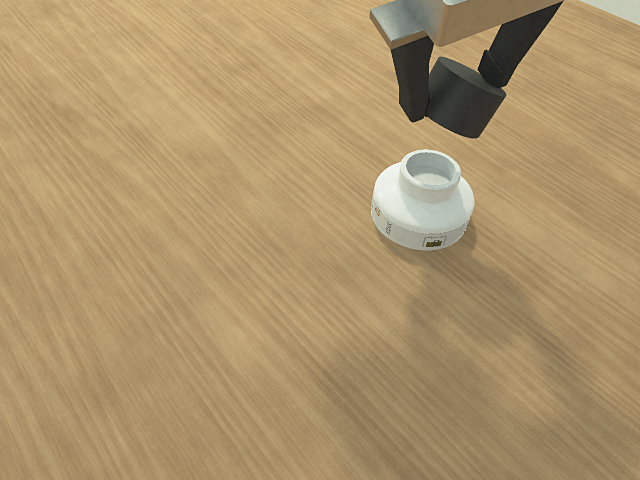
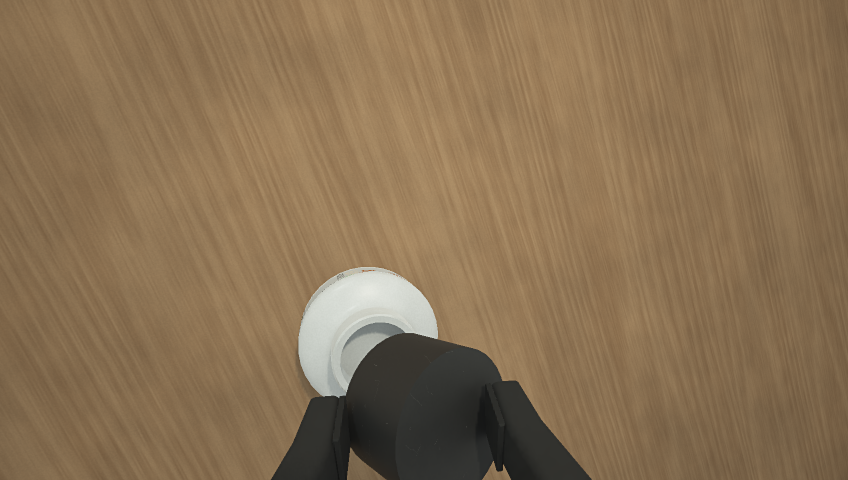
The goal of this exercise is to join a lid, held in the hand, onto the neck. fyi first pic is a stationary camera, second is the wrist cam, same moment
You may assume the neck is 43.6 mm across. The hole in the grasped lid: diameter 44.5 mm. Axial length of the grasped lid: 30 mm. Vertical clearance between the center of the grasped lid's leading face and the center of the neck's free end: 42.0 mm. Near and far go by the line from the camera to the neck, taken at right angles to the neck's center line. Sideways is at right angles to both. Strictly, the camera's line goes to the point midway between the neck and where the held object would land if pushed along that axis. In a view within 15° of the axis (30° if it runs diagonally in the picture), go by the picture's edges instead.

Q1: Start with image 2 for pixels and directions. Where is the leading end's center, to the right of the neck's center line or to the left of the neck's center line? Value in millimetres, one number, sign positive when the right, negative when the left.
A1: +2.3
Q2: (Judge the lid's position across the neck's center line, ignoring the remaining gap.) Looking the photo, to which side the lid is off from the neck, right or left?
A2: Right
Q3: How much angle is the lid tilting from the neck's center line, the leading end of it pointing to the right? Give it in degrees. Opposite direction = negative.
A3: -25
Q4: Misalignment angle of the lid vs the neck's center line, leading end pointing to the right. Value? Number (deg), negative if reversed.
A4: -25
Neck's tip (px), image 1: (430, 168)
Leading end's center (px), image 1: (446, 118)
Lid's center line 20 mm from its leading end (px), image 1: (463, 90)
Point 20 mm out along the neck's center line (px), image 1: (436, 145)
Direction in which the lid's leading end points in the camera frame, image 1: [-0.41, 0.75, 0.52]
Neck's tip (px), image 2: (378, 358)
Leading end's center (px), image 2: (400, 398)
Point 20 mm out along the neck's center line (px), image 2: (385, 376)
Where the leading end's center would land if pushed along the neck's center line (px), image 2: (382, 357)
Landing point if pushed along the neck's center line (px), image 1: (433, 167)
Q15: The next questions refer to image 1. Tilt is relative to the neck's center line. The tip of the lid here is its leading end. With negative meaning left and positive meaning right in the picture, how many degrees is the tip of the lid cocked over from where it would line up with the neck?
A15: -17°
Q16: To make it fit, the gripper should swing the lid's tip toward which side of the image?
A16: Right
